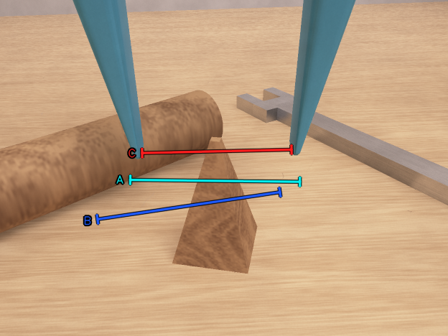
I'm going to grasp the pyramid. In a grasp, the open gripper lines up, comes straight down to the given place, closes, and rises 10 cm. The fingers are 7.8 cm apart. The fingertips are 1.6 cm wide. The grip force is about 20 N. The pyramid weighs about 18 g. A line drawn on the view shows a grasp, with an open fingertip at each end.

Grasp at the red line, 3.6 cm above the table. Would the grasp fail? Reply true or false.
true
